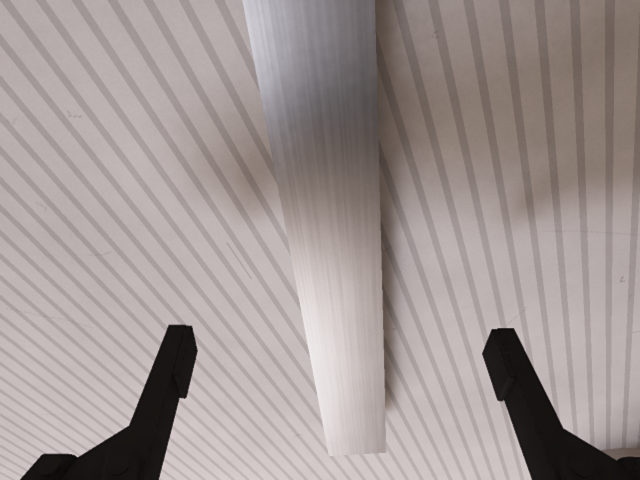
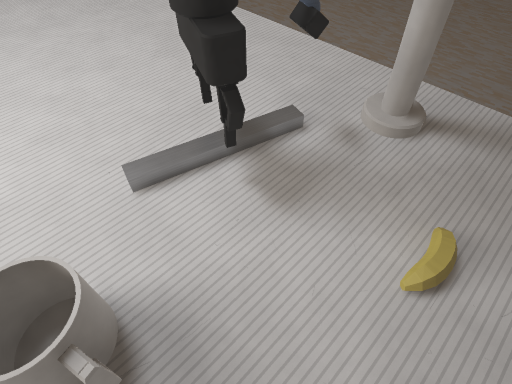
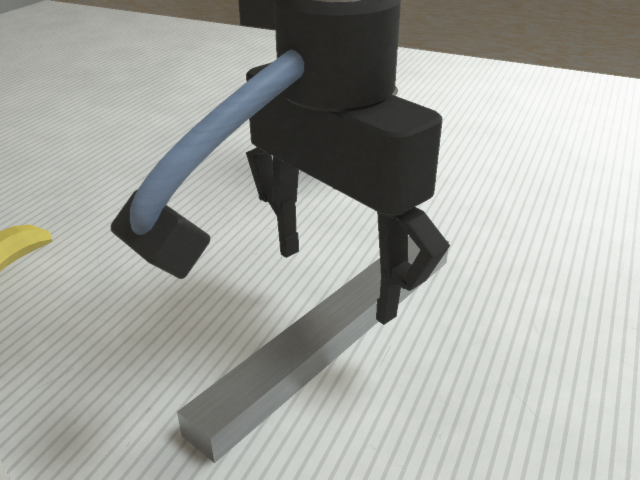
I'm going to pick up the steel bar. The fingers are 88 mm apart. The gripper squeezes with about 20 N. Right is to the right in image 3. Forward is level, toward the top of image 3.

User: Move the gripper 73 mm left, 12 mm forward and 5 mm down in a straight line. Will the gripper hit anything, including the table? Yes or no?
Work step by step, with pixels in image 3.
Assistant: Path of the gripper's tip: [334, 283] to [230, 278]
Height above the table: 49 mm to 44 mm
Nothing is in the way.
Answer: No
